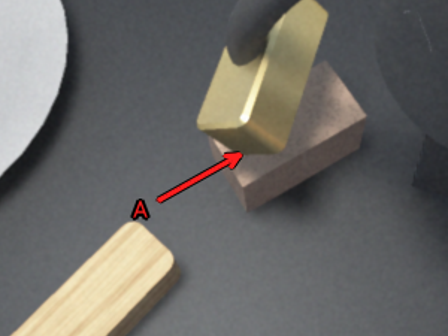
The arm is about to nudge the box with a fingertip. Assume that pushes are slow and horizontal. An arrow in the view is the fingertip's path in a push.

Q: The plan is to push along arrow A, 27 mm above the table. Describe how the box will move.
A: It slides along with almost no turn.
